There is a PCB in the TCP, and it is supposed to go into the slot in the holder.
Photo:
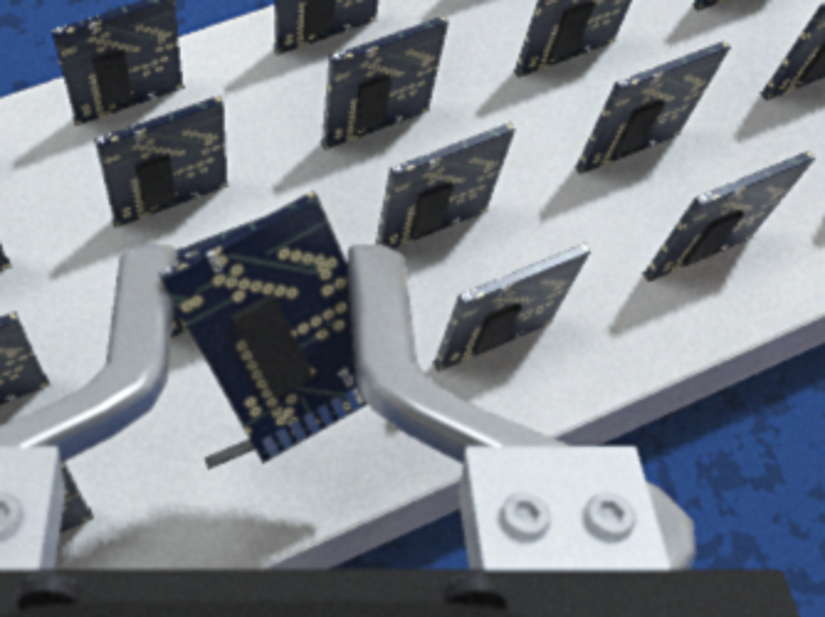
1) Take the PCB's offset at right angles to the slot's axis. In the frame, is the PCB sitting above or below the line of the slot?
Below
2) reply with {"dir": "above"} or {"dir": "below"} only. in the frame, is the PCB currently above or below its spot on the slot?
{"dir": "below"}
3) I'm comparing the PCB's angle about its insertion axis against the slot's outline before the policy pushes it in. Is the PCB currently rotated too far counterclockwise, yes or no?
Yes.
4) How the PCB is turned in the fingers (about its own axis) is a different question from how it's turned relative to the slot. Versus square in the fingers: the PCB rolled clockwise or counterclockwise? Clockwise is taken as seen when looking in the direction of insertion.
counterclockwise
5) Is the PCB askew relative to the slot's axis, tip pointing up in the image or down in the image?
down
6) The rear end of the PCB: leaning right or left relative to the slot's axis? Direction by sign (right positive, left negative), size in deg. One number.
-20
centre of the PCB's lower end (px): [330, 421]
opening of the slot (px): [269, 436]
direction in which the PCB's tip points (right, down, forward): [0.35, 0.80, 0.50]
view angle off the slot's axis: 16°
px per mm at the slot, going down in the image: 6.6
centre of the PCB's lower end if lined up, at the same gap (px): [270, 375]
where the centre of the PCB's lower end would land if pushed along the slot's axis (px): [321, 478]
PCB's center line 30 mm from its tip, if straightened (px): [344, 341]
